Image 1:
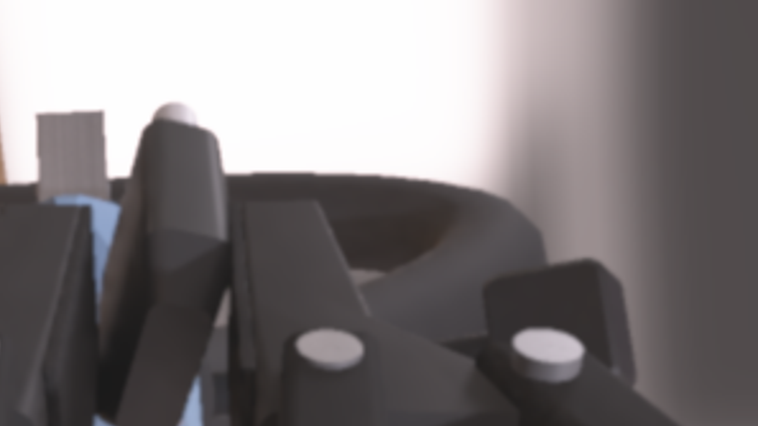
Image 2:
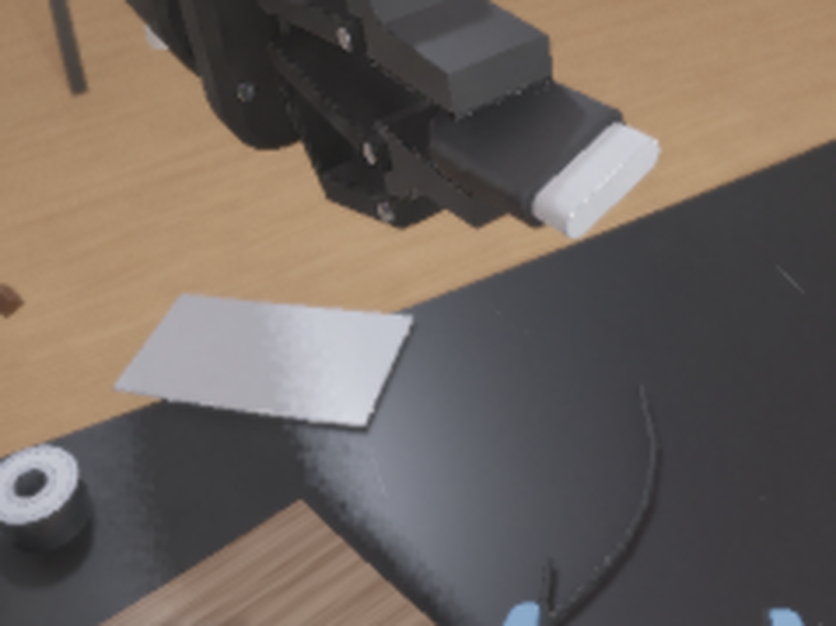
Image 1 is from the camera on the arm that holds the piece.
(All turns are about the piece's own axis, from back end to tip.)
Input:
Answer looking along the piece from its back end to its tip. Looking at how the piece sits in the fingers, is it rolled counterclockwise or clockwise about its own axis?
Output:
clockwise
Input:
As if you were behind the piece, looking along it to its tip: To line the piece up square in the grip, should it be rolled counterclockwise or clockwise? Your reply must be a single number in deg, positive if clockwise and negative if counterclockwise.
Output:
-16
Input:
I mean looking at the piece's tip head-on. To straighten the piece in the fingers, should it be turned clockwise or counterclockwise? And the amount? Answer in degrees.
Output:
clockwise, 16 deg
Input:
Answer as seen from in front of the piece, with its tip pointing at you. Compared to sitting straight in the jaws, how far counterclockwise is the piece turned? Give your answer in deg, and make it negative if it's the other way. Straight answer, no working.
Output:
16
